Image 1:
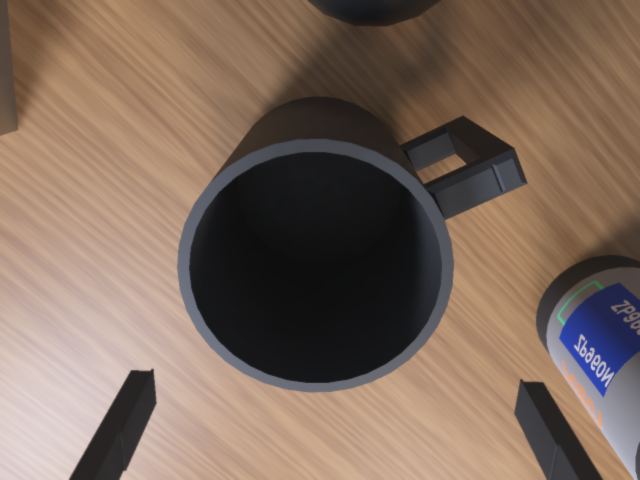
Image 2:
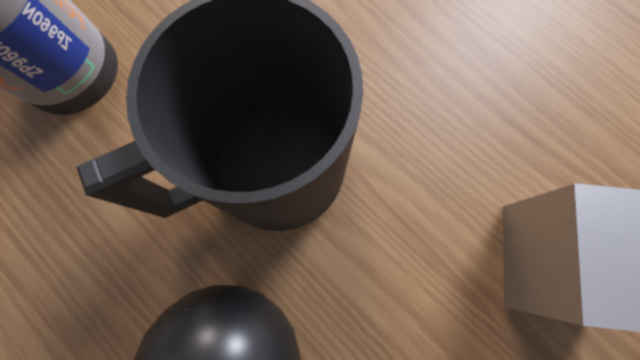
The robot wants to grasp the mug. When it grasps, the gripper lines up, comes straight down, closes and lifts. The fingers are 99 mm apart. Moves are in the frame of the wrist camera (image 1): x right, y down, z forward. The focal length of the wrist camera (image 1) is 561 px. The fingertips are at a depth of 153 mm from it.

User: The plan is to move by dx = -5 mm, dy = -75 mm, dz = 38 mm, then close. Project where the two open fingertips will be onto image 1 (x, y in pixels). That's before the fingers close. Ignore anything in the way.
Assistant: [172, 138] and [462, 146]

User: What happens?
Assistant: A finger hits the mug on the way in.

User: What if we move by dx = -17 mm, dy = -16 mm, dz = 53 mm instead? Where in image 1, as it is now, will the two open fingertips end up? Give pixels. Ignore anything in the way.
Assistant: [152, 304] and [420, 312]

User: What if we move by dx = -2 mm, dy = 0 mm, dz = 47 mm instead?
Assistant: [188, 351] and [466, 359]

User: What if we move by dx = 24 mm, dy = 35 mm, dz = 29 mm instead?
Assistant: [255, 470] and [559, 479]

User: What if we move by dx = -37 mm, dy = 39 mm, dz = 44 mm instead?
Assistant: [87, 463] and [369, 471]
